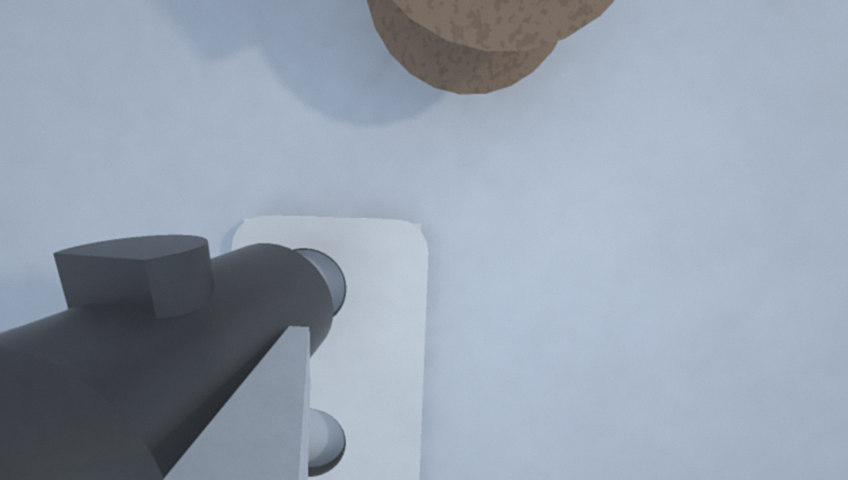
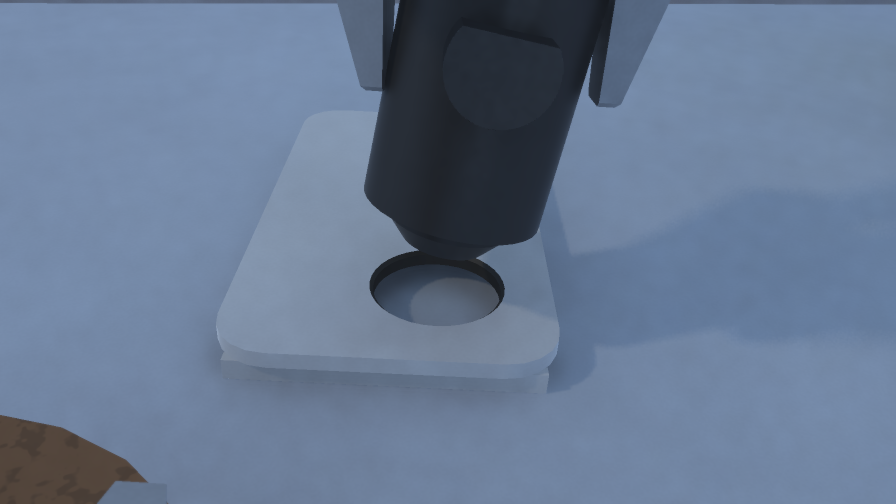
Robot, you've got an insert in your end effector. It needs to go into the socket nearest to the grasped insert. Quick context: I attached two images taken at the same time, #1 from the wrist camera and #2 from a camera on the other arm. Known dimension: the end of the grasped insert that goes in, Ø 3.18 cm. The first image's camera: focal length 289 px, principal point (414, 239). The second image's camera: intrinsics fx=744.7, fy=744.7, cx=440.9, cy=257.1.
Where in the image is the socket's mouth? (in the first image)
(305, 288)

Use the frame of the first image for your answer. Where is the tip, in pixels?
(289, 292)

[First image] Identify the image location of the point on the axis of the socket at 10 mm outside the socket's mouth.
(297, 295)

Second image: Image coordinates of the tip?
(443, 240)

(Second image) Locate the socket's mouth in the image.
(437, 284)

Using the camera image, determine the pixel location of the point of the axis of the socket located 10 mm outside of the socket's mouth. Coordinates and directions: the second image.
(439, 253)

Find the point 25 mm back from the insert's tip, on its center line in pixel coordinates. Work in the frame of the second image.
(466, 148)

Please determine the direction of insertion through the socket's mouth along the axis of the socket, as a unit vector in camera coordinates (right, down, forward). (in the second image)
[-0.05, 0.85, 0.53]

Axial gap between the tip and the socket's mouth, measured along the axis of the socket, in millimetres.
16.2 mm

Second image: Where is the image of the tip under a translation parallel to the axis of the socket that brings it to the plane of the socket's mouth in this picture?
(439, 292)

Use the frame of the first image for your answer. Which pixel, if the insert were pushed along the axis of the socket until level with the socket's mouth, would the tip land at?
(303, 281)

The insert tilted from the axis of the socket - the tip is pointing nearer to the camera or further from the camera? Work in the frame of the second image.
Nearer

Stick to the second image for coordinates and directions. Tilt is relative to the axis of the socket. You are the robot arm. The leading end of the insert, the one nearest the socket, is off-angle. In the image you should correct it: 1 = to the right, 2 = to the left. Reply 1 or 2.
1

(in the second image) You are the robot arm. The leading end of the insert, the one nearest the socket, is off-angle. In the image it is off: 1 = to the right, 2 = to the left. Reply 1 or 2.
2

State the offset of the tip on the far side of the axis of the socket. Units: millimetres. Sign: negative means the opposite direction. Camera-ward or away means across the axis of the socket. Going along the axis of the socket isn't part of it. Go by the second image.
-3.4

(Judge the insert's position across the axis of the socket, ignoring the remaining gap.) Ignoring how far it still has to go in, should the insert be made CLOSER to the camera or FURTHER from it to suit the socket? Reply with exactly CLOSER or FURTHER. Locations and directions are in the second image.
FURTHER

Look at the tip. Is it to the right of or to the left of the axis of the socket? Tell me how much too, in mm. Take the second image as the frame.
0.8 mm right

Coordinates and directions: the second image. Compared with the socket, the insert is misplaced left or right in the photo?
Right

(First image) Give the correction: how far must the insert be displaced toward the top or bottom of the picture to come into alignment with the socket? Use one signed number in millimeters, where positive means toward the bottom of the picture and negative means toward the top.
+3.4 mm

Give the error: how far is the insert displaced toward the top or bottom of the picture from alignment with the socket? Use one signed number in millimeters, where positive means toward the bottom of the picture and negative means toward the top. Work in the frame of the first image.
-3.4 mm

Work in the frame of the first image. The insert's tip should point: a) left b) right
a

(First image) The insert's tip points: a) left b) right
b
